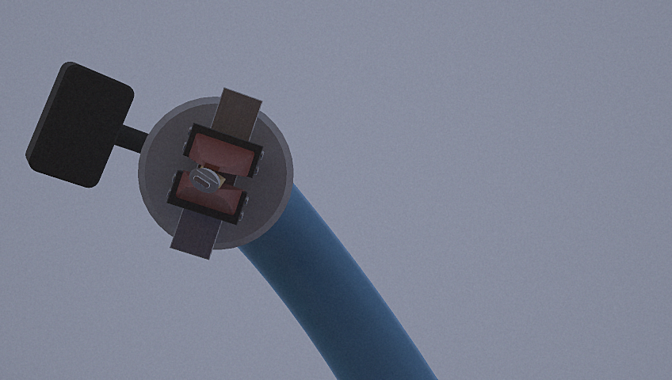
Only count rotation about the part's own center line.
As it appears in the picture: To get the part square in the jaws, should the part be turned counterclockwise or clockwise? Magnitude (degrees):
Counterclockwise, 16 degrees
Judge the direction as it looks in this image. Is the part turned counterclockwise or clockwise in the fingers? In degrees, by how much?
Clockwise, 16 degrees
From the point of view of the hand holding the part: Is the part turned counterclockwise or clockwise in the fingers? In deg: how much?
Counterclockwise, 16 degrees
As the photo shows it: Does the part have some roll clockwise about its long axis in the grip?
Yes
